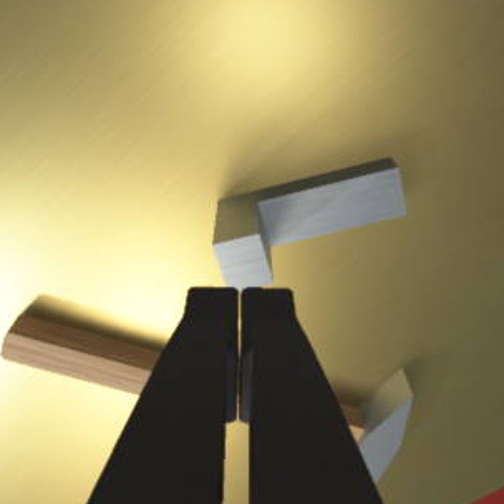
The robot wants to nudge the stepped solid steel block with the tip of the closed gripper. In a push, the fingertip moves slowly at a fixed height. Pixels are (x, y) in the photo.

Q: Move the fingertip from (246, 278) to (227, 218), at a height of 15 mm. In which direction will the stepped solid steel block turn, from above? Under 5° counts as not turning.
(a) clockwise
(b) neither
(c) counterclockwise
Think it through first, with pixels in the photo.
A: In the photo, it goes mostly up.
The center of mass is at (288, 219).
The push's line passes left of the center of mass.
Pushing up, left of the center of mass, turns it clockwise.
Answer: a
